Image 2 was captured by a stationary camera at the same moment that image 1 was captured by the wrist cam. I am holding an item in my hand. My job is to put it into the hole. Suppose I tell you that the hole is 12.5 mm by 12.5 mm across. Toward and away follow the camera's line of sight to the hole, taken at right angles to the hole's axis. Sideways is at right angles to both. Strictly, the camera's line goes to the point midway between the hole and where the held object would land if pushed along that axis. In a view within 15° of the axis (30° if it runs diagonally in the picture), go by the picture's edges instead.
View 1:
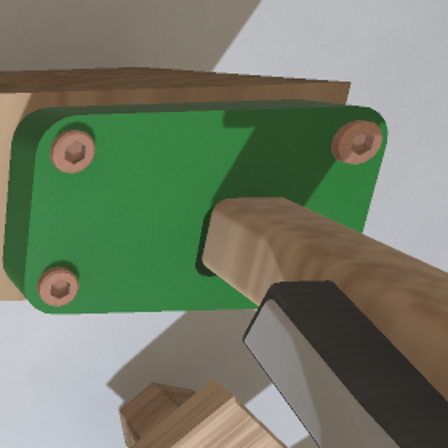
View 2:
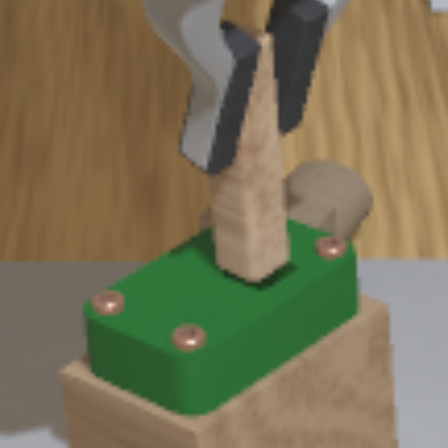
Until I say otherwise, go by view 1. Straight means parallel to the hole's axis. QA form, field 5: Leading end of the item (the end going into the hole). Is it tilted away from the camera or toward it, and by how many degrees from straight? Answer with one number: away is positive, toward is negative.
1.8°
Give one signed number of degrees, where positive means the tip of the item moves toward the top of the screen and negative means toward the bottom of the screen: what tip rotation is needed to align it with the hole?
-4.1
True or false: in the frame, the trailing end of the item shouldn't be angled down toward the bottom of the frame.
True
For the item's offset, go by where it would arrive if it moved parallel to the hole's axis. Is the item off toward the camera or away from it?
toward
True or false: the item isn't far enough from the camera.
True
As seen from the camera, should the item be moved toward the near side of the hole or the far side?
far
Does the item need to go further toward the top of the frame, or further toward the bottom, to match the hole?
Further toward the bottom
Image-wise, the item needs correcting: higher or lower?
Lower
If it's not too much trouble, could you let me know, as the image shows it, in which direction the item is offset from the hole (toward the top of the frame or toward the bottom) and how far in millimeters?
Toward the top of the frame, 1.5 mm
